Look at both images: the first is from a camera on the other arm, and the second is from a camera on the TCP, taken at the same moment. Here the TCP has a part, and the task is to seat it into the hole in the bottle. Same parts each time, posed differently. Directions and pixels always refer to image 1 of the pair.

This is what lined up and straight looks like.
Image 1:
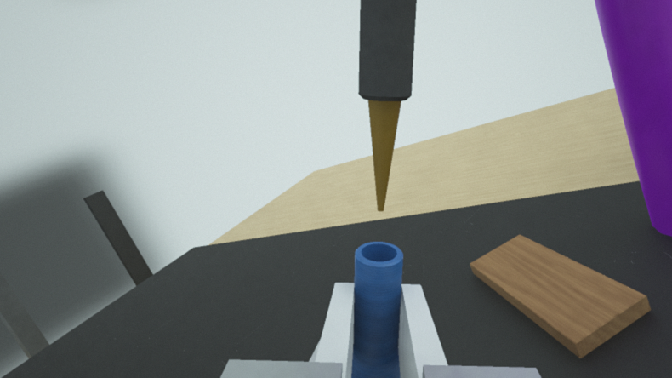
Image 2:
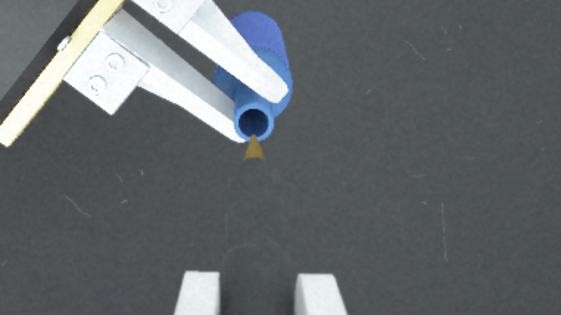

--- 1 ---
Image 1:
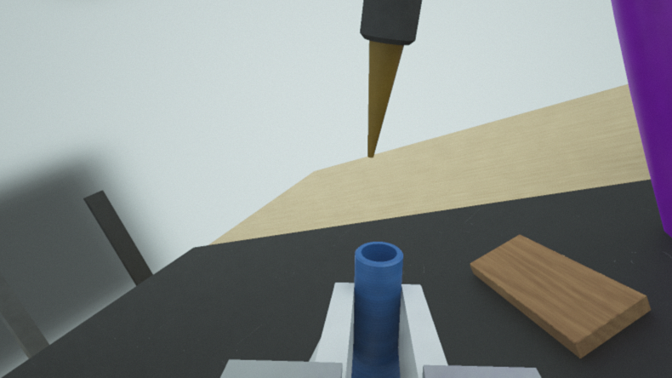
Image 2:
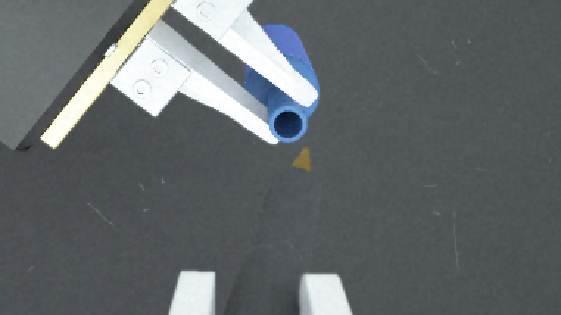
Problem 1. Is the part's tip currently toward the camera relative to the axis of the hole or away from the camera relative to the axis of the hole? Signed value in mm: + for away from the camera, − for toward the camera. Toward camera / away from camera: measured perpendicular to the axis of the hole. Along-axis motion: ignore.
2
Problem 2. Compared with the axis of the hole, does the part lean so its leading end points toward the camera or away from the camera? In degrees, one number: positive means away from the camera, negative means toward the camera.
8.1
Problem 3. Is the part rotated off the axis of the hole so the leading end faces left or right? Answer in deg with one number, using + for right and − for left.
-6.0
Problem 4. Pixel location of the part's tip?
(370, 156)
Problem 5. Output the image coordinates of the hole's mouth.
(379, 252)
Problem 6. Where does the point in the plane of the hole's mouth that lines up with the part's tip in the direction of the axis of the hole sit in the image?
(367, 247)

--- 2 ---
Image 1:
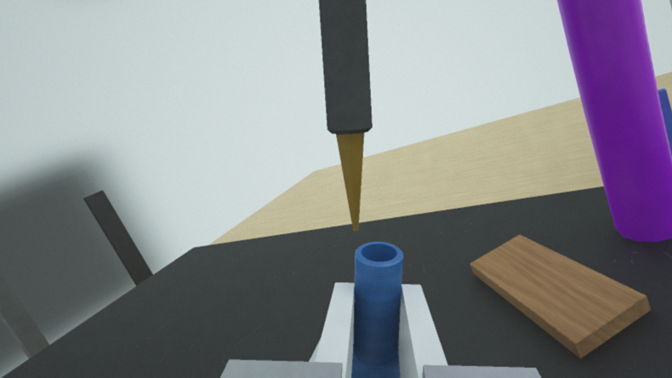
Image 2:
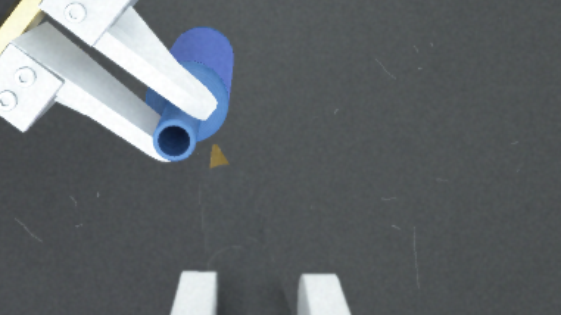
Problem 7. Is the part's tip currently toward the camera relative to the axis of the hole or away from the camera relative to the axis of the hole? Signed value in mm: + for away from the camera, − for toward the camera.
9
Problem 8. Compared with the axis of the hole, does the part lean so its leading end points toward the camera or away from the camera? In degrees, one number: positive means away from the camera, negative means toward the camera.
-5.8
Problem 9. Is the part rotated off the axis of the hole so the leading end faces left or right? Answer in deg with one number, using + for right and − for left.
4.5
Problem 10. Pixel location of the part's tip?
(355, 230)
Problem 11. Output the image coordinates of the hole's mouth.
(379, 252)
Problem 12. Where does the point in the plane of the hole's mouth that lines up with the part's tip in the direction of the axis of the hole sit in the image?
(355, 234)

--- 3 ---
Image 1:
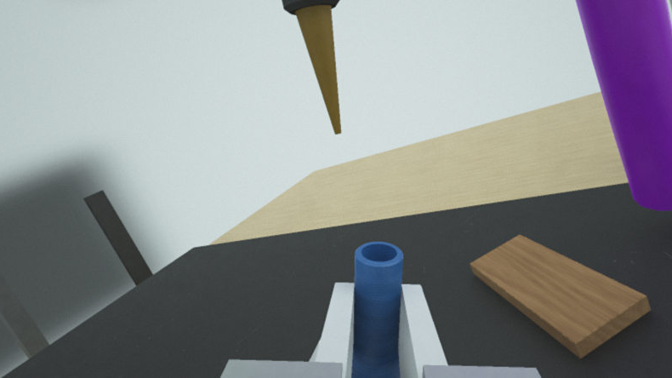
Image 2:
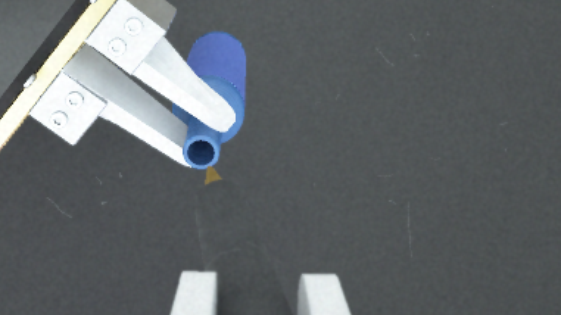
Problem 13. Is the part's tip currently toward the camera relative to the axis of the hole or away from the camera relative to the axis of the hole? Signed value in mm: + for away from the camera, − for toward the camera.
-2
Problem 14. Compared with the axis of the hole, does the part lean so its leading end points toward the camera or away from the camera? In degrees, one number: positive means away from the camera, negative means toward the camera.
-1.6
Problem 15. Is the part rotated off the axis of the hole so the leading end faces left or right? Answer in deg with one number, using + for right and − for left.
11.9
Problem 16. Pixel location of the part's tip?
(338, 133)
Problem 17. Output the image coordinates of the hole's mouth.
(379, 252)
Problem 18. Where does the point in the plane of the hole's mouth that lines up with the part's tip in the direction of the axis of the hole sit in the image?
(337, 255)

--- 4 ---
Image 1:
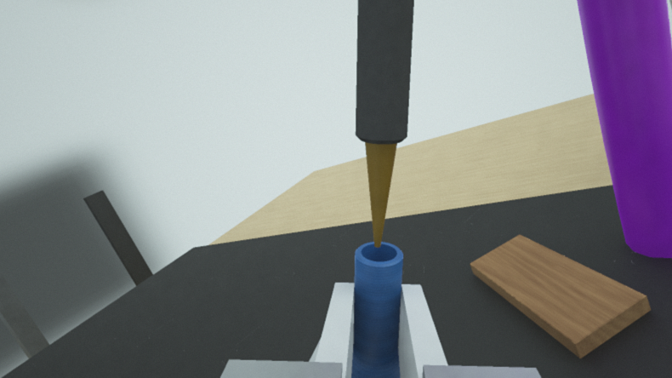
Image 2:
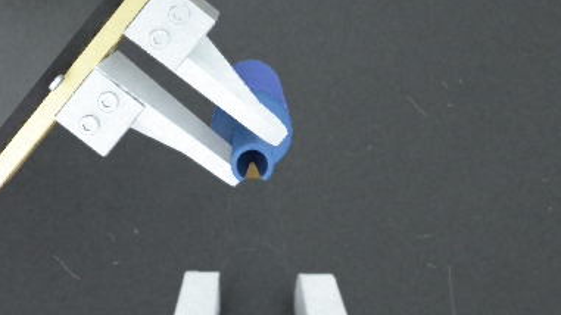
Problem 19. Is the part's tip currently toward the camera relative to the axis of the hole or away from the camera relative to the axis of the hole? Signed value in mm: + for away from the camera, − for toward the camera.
0
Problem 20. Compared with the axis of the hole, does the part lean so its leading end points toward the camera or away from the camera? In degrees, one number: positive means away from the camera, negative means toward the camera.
-0.1
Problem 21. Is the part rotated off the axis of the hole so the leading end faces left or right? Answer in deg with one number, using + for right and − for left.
0.1
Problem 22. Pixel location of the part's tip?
(377, 246)
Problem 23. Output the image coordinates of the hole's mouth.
(379, 252)
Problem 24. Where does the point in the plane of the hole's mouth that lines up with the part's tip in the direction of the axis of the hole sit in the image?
(377, 252)

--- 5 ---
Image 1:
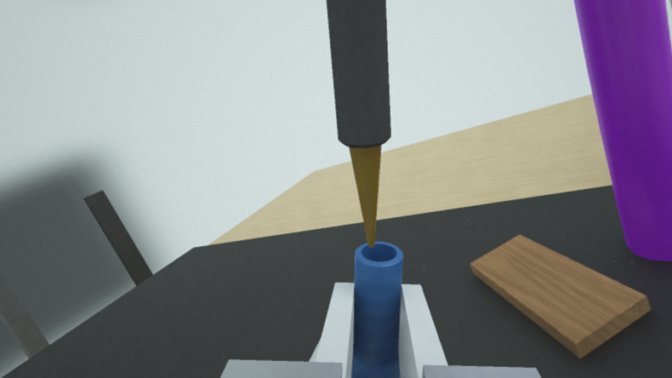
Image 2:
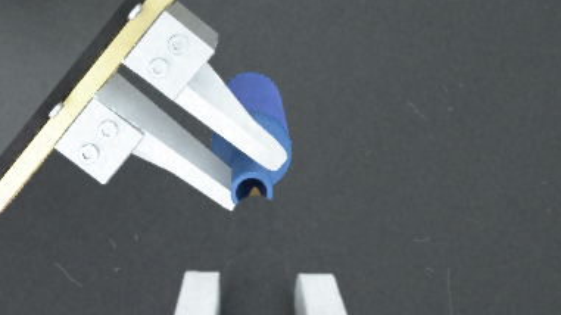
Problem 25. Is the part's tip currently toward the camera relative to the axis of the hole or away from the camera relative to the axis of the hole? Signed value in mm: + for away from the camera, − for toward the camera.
0
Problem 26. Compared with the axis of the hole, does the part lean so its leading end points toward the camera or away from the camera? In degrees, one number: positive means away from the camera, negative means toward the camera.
4.5
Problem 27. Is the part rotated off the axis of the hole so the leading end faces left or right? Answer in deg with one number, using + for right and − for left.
4.6
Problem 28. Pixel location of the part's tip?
(371, 245)
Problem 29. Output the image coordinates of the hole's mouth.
(379, 252)
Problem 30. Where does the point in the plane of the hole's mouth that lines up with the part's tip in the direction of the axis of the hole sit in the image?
(371, 252)
